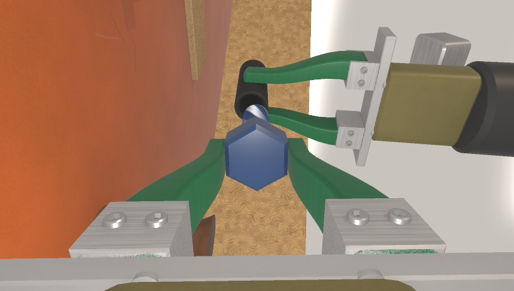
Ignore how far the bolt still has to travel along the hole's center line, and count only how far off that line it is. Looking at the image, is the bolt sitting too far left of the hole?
No
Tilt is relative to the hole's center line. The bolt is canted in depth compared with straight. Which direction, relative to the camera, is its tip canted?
Away from the camera
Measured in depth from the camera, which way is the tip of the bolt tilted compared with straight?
Away from the camera
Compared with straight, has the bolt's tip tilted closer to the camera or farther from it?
Farther from the camera.
